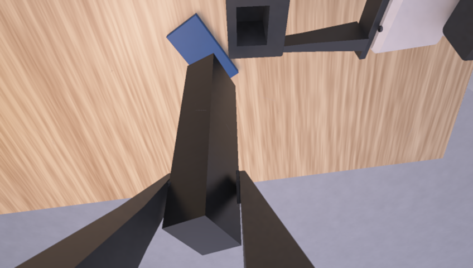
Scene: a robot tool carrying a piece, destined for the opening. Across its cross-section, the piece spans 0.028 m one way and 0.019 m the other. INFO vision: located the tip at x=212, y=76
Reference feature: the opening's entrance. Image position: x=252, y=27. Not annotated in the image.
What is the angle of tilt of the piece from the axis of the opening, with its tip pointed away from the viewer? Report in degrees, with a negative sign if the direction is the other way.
9
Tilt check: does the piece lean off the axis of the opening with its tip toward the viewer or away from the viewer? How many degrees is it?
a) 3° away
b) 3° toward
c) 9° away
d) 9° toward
c
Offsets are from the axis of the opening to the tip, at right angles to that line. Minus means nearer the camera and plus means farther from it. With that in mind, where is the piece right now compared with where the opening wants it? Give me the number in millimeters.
+13.1 mm
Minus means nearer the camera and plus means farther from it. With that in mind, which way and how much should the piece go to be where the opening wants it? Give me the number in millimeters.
-13.1 mm
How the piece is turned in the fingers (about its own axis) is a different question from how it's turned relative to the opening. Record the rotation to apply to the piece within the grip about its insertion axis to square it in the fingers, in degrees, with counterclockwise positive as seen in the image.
-27°
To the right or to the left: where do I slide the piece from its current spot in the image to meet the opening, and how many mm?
To the right, 28.3 mm
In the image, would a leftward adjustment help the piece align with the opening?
No
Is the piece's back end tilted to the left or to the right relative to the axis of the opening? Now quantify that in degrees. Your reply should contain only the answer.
left, 1°
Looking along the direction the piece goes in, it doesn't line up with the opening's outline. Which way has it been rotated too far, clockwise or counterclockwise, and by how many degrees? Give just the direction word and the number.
counterclockwise 27
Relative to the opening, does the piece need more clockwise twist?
Yes.
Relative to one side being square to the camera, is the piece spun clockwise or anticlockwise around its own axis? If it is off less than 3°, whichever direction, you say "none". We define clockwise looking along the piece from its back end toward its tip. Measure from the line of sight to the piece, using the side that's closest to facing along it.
anticlockwise
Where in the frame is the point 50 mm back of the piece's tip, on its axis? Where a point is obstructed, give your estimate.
x=209, y=131
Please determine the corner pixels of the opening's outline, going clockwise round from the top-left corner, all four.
x=236, y=7, x=269, y=5, x=266, y=45, x=236, y=46
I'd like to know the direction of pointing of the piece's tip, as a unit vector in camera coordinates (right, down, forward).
[-0.03, -0.71, 0.70]
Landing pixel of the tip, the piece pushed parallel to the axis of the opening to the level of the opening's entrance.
x=211, y=46
